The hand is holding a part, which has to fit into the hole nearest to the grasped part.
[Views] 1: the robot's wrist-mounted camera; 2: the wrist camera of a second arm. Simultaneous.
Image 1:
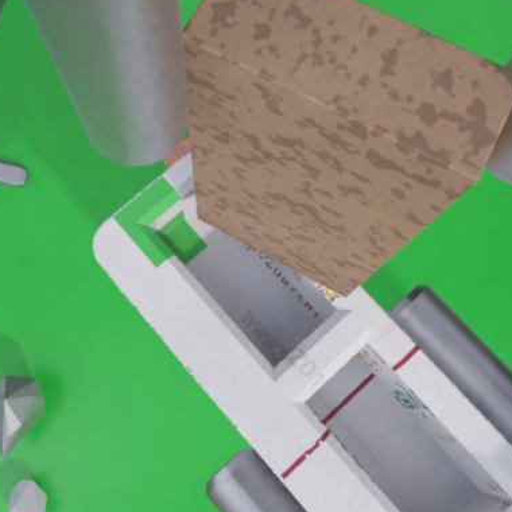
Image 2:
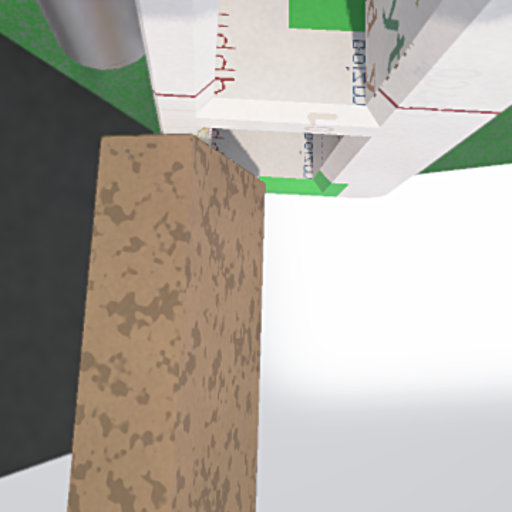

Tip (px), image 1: x=284, y=230
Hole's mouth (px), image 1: x=241, y=265
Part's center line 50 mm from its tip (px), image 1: x=312, y=156
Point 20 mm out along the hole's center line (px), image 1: x=245, y=245
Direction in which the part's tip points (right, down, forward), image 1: [0.04, 0.31, 0.95]
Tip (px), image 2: x=192, y=161
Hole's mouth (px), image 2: x=269, y=165
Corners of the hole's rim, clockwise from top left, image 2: x=211, y=131, x=352, y=139, x=312, y=190, x=208, y=184
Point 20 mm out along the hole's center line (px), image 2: x=265, y=305
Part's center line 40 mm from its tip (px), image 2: x=175, y=455
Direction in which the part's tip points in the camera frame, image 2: [0.07, -0.95, 0.30]
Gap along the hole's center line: 0 mm
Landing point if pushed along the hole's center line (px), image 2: x=192, y=160
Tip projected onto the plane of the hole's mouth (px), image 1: x=284, y=231
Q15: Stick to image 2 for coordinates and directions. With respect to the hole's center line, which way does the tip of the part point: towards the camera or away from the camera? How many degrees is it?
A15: 0°
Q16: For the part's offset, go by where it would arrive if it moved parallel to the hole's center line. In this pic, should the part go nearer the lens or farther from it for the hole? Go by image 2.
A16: Farther
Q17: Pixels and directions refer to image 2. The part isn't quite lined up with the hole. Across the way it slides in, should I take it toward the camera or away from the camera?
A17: away
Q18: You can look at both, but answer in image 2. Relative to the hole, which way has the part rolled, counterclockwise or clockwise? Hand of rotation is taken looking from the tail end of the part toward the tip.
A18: Counterclockwise
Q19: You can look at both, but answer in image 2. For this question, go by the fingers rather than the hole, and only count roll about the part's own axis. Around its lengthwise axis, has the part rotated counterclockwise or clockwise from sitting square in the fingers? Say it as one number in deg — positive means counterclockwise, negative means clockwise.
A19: -25
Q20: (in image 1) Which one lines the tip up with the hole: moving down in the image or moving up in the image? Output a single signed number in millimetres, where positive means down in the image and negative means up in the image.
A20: 7
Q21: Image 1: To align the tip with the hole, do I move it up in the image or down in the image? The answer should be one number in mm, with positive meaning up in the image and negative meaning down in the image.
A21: -7
